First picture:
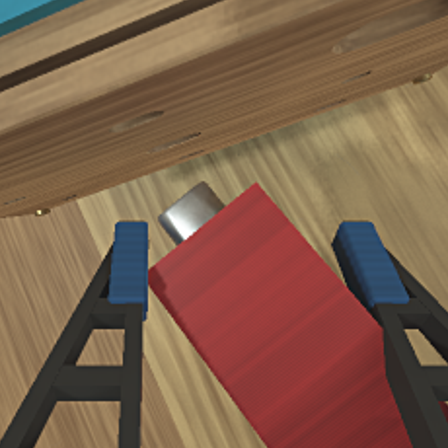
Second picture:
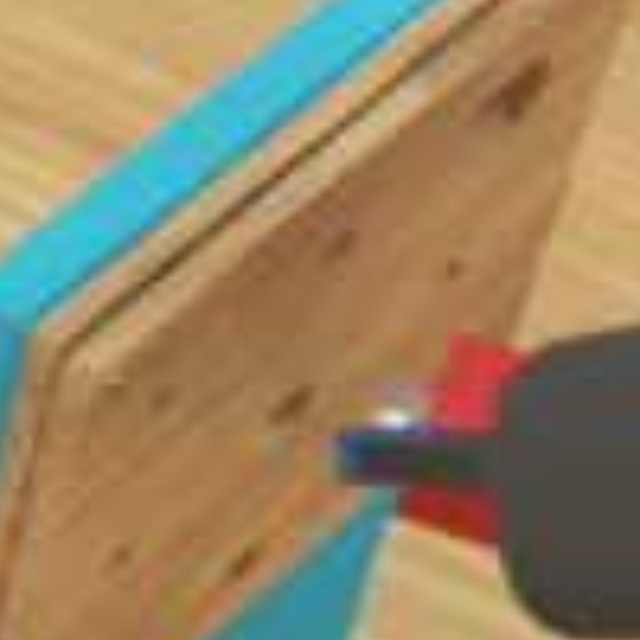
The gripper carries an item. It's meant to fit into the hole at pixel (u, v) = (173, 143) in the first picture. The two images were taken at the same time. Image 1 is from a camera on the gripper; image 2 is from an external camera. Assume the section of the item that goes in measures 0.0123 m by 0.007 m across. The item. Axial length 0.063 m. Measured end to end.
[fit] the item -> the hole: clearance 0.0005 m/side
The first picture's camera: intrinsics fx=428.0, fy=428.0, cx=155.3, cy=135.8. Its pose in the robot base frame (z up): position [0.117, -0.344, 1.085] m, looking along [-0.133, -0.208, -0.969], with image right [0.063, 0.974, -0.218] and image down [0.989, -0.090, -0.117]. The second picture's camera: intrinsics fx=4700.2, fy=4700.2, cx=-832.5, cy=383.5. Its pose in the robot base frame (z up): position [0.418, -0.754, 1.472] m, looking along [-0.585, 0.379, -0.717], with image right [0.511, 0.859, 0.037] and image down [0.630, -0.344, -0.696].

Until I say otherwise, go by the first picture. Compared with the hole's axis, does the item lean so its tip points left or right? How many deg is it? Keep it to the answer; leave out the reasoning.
20° left
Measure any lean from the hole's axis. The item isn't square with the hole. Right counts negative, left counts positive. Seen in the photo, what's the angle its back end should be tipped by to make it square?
20°
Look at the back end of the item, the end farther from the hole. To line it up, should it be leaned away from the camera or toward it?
Away
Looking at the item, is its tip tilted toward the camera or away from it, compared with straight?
away
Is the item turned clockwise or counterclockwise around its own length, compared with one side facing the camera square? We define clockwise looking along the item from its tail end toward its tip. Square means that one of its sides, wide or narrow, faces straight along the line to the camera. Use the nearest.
counterclockwise
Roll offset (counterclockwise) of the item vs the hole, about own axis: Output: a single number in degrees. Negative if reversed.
-2
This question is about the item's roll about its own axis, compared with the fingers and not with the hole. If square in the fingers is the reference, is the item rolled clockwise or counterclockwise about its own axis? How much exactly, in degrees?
14° counterclockwise
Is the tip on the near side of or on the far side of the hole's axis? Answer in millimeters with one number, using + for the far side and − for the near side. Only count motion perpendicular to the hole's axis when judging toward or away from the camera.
-11.4
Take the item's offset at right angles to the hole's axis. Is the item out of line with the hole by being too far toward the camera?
Yes
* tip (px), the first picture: (180, 199)
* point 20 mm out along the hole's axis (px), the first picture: (202, 228)
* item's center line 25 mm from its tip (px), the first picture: (265, 307)
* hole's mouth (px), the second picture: (288, 413)
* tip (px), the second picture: (377, 407)
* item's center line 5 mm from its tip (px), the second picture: (412, 418)
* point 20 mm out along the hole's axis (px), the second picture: (404, 487)
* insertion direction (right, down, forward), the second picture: [-0.71, -0.52, 0.47]
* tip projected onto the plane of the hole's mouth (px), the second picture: (302, 359)
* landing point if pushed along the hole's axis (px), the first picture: (159, 138)
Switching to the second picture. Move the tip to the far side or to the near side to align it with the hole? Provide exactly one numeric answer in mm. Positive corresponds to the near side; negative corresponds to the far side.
-8.9
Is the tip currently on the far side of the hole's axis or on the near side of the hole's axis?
near side
